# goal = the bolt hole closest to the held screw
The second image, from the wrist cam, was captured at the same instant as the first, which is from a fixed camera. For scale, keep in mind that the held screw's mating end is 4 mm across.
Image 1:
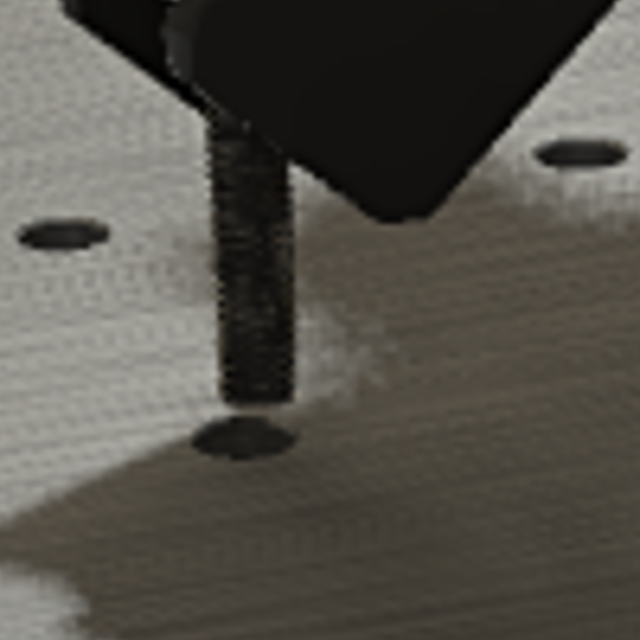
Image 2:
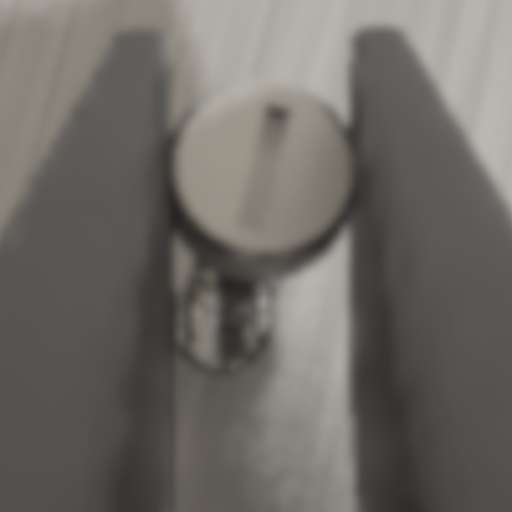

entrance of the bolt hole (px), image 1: (244, 437)
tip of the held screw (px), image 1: (258, 396)
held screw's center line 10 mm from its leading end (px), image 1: (249, 191)
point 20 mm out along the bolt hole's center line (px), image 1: (239, 28)
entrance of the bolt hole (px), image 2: (219, 323)
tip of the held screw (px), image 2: (219, 328)
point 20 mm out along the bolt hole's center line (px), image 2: (226, 181)
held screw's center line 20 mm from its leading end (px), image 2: (258, 187)
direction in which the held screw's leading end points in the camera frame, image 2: [-0.09, 0.33, 0.94]
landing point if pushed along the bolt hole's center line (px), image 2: (219, 339)
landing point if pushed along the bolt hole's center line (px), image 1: (258, 433)
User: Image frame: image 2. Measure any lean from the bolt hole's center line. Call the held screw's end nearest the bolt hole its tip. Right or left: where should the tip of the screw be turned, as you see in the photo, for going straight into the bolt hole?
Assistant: right
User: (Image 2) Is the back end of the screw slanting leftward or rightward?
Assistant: It slants rightward.
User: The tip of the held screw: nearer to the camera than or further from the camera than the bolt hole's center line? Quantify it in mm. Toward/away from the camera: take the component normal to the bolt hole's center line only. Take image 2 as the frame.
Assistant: nearer, 0.8 mm
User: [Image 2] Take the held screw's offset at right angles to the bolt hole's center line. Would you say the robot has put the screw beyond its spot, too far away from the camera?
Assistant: No
